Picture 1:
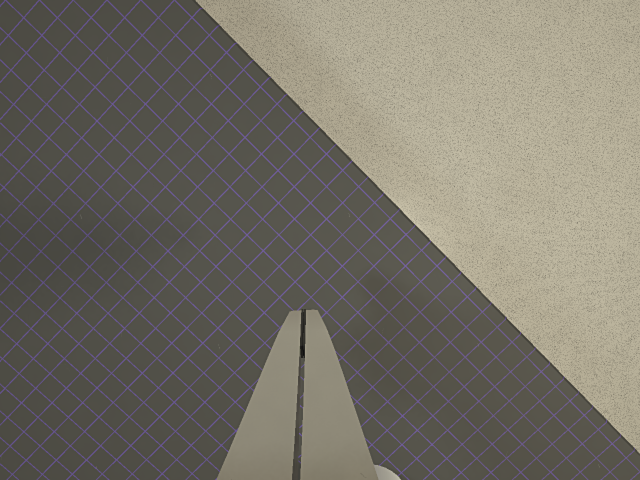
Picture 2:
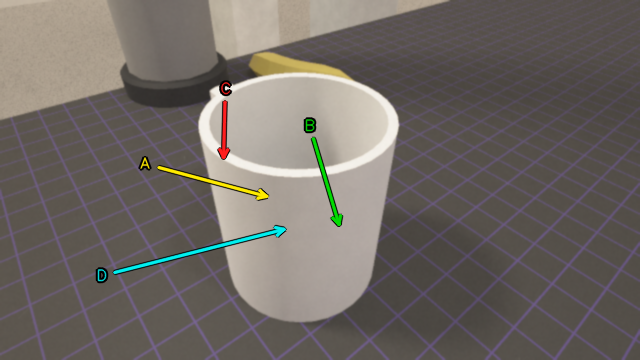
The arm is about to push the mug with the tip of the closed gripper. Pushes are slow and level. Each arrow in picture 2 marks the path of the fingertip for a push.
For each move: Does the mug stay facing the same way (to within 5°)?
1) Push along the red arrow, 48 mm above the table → No.
